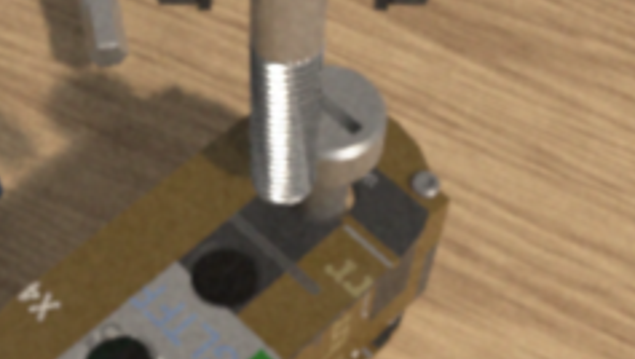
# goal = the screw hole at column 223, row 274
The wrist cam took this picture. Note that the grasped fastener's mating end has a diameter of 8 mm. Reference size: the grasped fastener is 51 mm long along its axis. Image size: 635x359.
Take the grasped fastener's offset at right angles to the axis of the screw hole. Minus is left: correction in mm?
-8 mm
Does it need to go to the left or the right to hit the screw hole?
left
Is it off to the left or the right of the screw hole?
right
